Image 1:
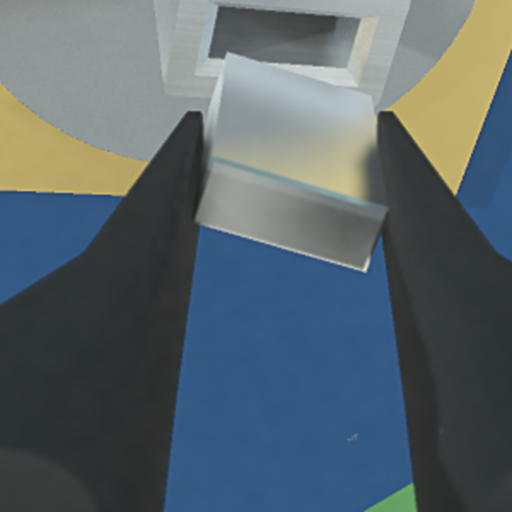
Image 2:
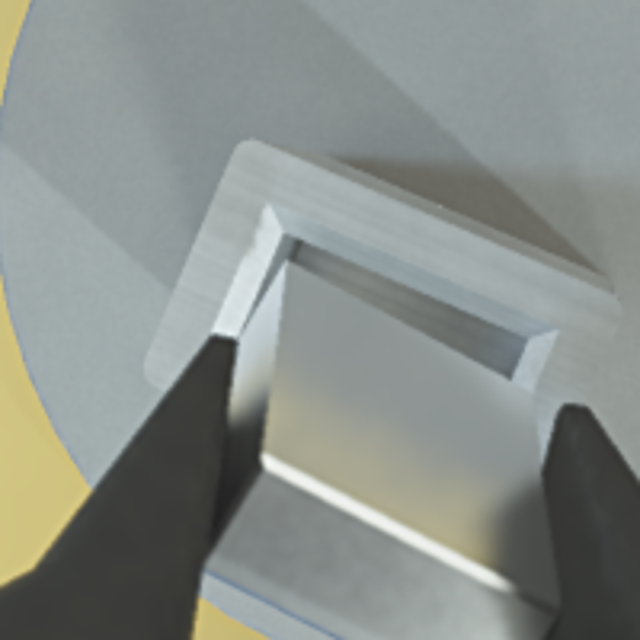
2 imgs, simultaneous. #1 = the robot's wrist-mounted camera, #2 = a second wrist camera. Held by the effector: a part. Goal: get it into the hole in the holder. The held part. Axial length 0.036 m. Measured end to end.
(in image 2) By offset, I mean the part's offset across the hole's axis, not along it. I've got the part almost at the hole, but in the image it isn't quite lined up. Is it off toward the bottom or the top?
bottom

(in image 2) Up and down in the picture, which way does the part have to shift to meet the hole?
Up
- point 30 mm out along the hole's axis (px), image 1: (320, 177)

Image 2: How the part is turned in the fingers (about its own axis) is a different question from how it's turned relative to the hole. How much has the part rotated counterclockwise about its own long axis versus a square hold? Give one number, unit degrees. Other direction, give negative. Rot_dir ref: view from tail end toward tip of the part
-18

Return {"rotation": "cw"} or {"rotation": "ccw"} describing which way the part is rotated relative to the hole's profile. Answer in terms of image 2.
{"rotation": "cw"}

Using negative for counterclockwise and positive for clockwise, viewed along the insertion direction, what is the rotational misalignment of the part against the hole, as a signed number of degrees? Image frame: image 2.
+7°
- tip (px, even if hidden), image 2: (381, 370)
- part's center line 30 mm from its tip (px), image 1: (290, 194)
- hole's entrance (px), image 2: (380, 340)
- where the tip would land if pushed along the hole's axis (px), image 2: (397, 358)
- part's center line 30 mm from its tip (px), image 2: (380, 550)

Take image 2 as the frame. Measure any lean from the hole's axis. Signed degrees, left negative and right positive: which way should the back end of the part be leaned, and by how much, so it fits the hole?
-5°

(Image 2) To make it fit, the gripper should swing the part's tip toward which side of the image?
Right
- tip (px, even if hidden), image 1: (290, 100)
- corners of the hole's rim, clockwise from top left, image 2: (279, 232), (528, 340), (481, 449), (233, 340)
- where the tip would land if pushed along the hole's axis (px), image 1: (275, 40)
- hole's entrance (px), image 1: (286, 45)

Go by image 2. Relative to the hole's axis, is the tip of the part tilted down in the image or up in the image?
up

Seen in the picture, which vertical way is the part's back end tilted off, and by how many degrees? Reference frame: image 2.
Down, 18°

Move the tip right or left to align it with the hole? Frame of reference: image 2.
left
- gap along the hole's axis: 14.7 mm
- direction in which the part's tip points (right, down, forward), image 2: [0.00, -0.34, 0.94]
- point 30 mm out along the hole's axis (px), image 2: (340, 364)

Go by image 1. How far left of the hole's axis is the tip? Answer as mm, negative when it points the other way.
1.5

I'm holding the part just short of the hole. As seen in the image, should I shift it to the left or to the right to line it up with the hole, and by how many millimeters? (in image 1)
To the right, 1.5 mm
